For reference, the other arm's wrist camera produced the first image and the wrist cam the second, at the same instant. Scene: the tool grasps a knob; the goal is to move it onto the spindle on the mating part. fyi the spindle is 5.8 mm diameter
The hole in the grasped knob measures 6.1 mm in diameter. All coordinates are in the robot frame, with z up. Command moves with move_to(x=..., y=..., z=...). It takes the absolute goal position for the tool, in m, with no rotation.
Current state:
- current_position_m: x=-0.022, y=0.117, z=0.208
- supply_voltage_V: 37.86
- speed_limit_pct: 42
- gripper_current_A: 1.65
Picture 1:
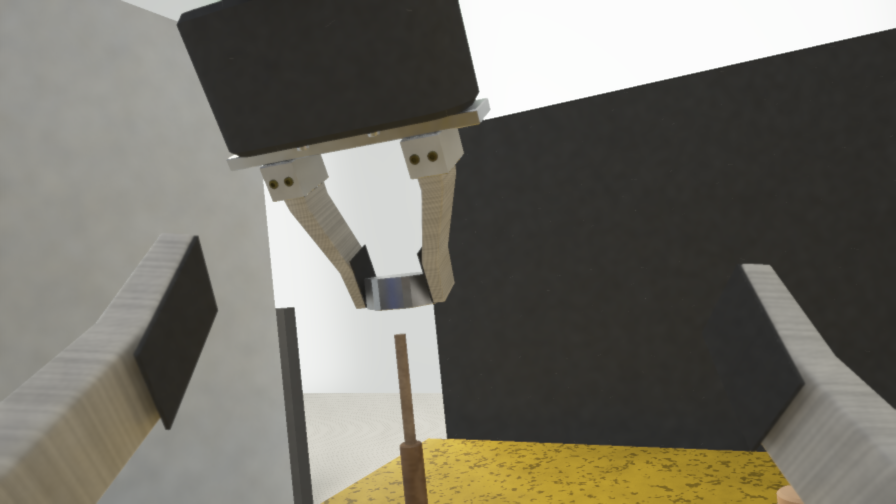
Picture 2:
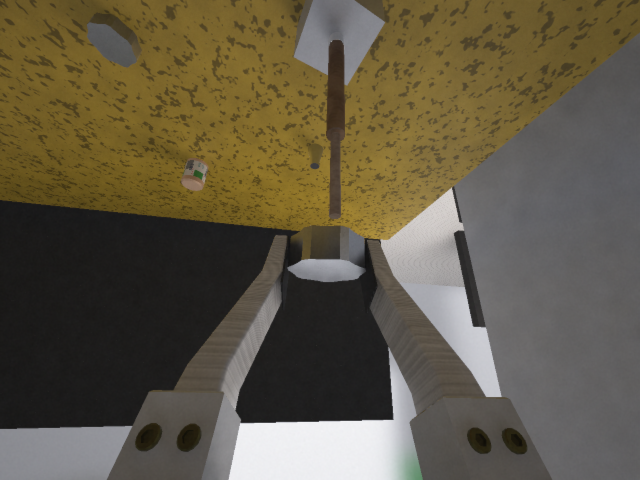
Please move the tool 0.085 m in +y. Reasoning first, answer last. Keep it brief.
Now at x=-0.022, y=0.117, z=0.208
Move by x=0.000, y=0.085, z=0.000
x: -0.022 + 0.000 = -0.022
y: 0.117 + 0.085 = 0.202
z: 0.208 + 0.000 = 0.208
Answer: move_to(x=-0.022, y=0.202, z=0.208)

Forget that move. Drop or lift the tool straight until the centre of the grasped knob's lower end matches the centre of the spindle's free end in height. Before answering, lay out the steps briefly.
Now at x=-0.022, y=0.117, z=0.208
Move by x=0.000, y=0.000, z=-0.014
x: -0.022 + 0.000 = -0.022
y: 0.117 + 0.000 = 0.117
z: 0.208 - 0.014 = 0.194
Answer: move_to(x=-0.022, y=0.117, z=0.194)
